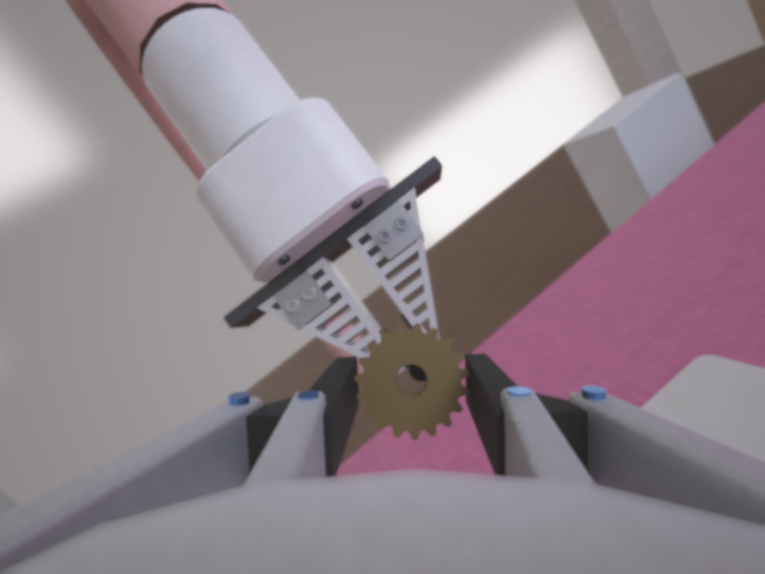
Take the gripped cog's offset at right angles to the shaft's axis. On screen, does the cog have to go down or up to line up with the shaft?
Up
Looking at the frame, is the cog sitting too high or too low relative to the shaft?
Too low
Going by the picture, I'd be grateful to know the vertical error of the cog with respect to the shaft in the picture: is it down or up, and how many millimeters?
Down, 0.9 mm
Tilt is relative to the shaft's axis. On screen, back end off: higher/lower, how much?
Higher, 8°
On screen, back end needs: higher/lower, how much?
Lower, 8°
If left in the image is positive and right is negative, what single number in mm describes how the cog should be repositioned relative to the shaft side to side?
-3.5 mm
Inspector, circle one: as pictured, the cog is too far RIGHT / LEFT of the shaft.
Left
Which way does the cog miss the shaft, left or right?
left
